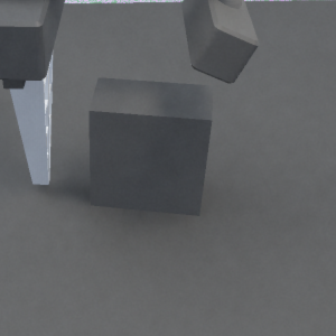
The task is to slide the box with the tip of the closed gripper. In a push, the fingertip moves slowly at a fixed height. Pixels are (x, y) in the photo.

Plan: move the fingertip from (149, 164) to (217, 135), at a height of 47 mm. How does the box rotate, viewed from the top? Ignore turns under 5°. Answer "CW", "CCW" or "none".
CCW
